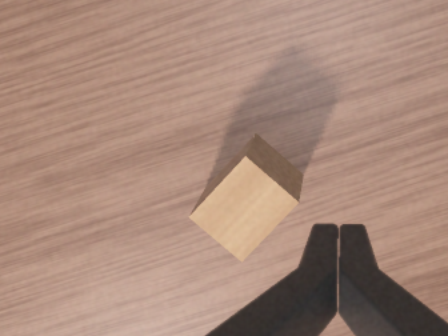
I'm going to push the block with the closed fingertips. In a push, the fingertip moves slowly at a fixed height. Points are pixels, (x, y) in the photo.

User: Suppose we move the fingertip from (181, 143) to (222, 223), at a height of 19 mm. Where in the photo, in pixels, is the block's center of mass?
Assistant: (249, 194)

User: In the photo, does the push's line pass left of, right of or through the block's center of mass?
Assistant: Left of it

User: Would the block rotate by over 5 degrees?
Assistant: Yes
